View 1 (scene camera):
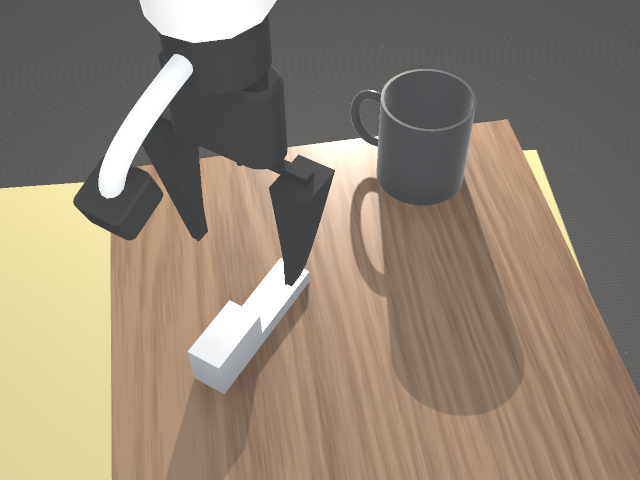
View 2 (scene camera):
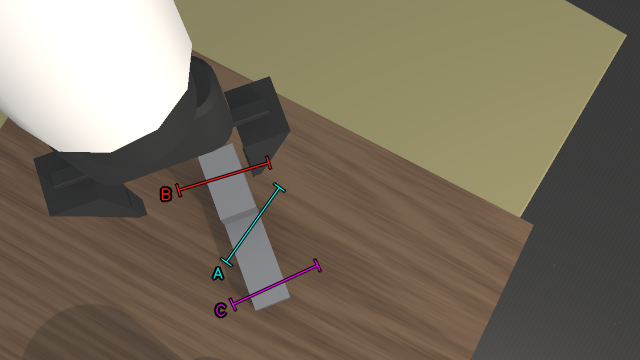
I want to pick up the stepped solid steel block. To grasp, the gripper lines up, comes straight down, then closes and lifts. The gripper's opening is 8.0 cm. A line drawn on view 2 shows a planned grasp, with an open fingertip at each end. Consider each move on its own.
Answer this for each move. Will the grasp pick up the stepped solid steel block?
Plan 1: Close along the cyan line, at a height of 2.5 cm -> No.
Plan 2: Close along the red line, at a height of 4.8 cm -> No.
